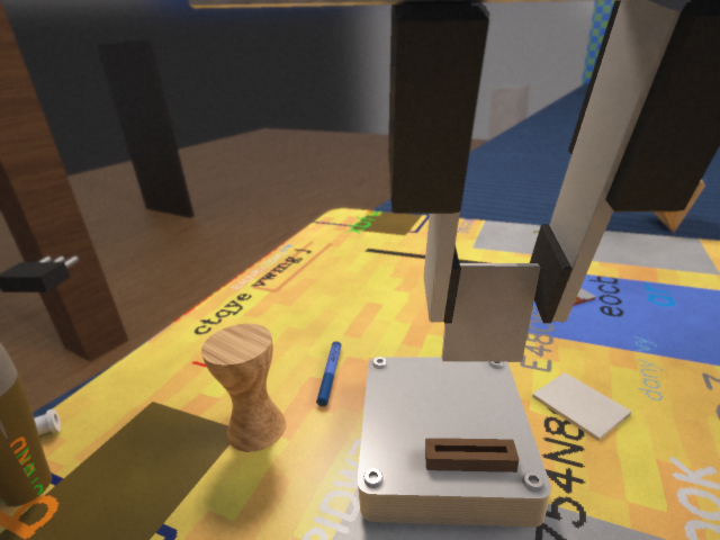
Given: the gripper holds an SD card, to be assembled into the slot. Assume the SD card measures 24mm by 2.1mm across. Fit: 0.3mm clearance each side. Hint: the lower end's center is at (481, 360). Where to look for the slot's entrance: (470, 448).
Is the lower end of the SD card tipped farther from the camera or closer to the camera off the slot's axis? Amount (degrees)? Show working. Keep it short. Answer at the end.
Lower end at (481, 360)
30 mm back along its center line: (494, 271)
If it were straight, that would be at (489, 272)
The difference has a component of 1.9 px farther from the camera
At about 1.64 px/mm, that's 1.9 / 1.64 = 1.2 mm
Its top leans asin(1.2 / 30) = 2° that way, so its lower end points closer to the camera
Final answer: Closer, 2 degrees
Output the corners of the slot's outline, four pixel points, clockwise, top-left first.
(434, 445), (506, 446), (508, 452), (435, 451)
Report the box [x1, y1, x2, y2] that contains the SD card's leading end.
[441, 357, 522, 362]
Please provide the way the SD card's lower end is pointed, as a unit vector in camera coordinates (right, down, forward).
[0.01, 0.89, 0.45]
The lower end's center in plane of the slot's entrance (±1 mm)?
No
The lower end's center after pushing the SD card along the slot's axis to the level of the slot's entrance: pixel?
(473, 448)
